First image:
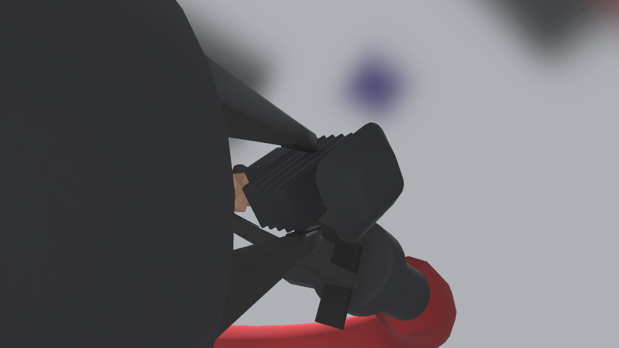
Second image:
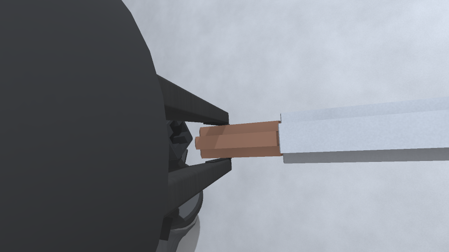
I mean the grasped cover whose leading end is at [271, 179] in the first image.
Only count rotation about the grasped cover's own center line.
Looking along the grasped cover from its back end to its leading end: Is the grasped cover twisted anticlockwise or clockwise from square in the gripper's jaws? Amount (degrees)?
29 degrees anticlockwise

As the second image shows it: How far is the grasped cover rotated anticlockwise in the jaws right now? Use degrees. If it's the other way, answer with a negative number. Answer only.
-29

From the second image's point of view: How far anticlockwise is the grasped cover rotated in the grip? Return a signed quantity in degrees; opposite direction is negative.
-29
